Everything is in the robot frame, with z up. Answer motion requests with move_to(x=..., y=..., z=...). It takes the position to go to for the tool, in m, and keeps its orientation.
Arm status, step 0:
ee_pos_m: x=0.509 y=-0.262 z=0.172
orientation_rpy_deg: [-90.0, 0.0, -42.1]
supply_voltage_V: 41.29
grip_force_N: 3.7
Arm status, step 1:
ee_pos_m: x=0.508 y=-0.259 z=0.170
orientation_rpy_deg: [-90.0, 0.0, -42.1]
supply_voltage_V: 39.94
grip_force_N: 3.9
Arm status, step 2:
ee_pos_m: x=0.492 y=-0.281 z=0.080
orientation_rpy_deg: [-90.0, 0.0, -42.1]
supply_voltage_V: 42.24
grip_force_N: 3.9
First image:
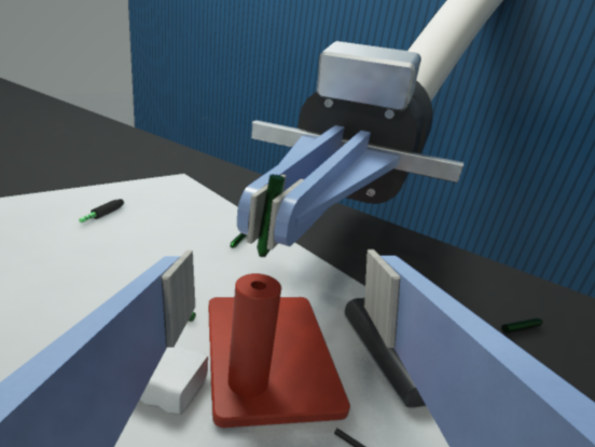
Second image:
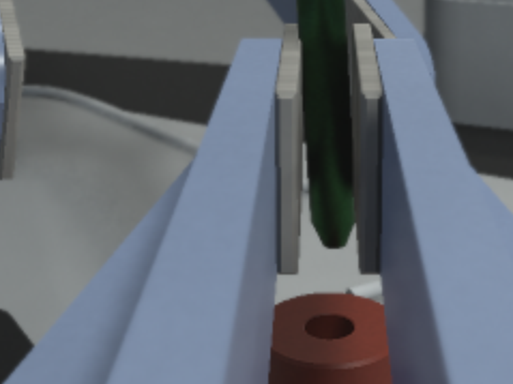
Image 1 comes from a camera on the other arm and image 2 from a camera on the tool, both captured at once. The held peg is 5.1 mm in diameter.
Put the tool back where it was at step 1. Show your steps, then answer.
Now at x=0.492 y=-0.281 z=0.080
Move by x=0.016 y=0.022 z=0.090
x: 0.492 + 0.016 = 0.508
y: -0.281 + 0.022 = -0.259
z: 0.080 + 0.090 = 0.170
Answer: move_to(x=0.508, y=-0.259, z=0.170)

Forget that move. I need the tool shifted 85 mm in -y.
move_to(x=0.492, y=-0.366, z=0.080)

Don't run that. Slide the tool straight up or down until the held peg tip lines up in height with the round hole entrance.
move_to(x=0.492, y=-0.281, z=0.069)
